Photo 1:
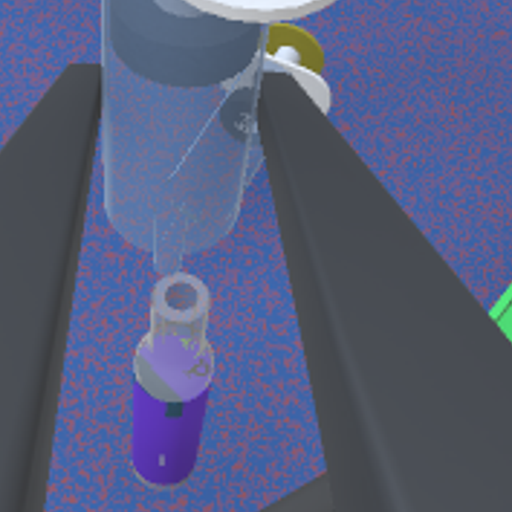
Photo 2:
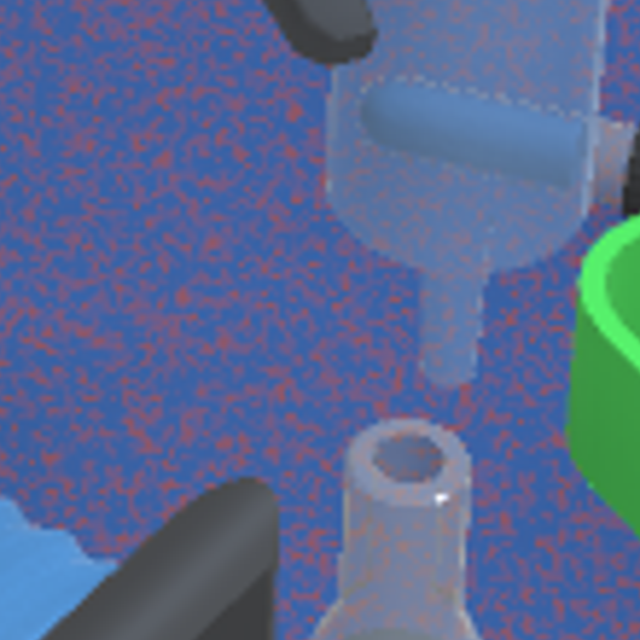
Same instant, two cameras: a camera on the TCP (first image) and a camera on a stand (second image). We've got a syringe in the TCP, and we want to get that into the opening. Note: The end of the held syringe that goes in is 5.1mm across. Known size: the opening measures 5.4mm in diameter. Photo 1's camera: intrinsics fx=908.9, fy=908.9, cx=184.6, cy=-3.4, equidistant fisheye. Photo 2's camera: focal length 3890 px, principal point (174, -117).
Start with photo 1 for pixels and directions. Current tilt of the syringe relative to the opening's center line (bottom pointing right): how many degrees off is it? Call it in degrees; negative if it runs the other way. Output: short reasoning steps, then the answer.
Bottom at (167, 265)
50 mm back along its center line: (184, 26)
If it were straight, that would be at (186, 22)
The difference has a component of 0.8 px left
At about 8.77 px/mm, that's 0.8 / 8.77 = 0.1 mm
Its top leans asin(0.1 / 50) = 0° that way
Final answer: 0

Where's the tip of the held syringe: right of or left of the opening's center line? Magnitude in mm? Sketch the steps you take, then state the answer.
Bottom at (167, 265), opening at (181, 296)
Gap along the axis ≈ 8.5 mm
Pushed straight in, it lands at (165, 294)
Its miss has a component of 16.4 px left
Scale that way ≈ 6.21 px/mm
Offset = 16.4 / 6.21 = 2.6 mm
Final answer: Left, 2.6 mm

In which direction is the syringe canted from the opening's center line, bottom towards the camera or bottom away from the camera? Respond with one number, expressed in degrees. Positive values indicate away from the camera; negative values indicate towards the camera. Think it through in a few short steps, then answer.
Bottom at (167, 265)
50 mm back along its center line: (184, 26)
If it were straight, that would be at (186, 22)
The difference has a component of 4.3 px towards the camera
At about 5.79 px/mm, that's 4.3 / 5.79 = 0.7 mm
Its top leans asin(0.7 / 50) = 1° that way, so its bottom points away from the camera
Final answer: +1
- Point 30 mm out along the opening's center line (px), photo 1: (193, 181)
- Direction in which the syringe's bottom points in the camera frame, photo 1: [-0.05, 0.76, 0.65]
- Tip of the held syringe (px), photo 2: (447, 368)
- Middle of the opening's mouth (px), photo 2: (408, 458)
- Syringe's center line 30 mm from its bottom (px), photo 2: (466, 48)
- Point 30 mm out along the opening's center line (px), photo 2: (426, 152)
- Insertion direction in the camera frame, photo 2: [-0.01, 0.81, 0.58]
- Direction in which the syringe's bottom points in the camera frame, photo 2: [0.00, 0.82, 0.57]
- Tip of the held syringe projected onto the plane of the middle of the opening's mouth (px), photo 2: (442, 452)

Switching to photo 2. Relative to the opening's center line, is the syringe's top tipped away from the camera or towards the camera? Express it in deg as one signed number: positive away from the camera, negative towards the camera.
+1
